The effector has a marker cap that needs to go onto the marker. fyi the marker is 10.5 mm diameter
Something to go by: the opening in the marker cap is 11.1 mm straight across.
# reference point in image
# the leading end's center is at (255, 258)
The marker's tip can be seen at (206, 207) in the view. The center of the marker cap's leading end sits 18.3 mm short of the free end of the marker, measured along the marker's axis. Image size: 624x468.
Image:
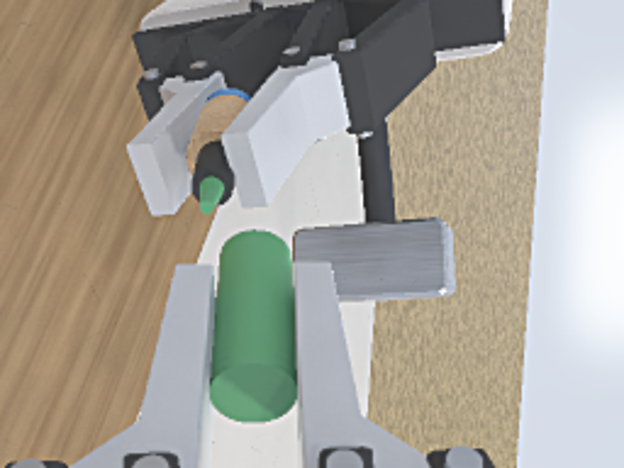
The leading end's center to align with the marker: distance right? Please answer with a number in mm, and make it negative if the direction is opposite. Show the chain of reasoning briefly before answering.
Leading end at (255, 258), marker at (206, 207)
Gap along the axis ≈ 18.3 mm
Pushed straight on, it lands at (261, 214)
Its miss has a component of 54.7 px right
Scale that way ≈ 4.73 px/mm
Offset = 54.7 / 4.73 = 11.6 mm
Answer: -11.6
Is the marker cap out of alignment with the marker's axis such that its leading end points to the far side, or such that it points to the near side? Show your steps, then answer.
Leading end at (255, 258)
30 mm back along its center line: (254, 370)
If it were straight, that would be at (243, 354)
The difference has a component of 15.9 px to the far side
At about 4.9 px/mm, that's 15.9 / 4.9 = 3.2 mm
Its tail end leans asin(3.2 / 30) = 6° that way, so its leading end points to the near side
Answer: near side
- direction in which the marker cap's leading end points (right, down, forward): [-0.04, -0.63, 0.77]
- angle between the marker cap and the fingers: 0°
